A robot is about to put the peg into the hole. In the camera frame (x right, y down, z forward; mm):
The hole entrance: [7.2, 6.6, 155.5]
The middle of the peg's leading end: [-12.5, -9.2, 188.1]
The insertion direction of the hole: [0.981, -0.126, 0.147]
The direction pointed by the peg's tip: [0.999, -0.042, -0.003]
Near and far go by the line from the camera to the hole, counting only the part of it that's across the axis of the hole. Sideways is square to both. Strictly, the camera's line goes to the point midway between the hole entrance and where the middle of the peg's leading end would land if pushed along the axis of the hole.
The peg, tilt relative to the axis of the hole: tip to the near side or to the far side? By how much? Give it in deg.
Near side, 8.6 degrees
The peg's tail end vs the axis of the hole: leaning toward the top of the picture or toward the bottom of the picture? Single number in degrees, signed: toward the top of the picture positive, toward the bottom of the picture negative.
4.8
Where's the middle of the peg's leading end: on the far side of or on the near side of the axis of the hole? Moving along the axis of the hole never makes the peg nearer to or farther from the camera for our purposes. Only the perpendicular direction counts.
Far side
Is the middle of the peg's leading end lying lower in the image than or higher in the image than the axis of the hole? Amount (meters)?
Higher, 0.0179 m
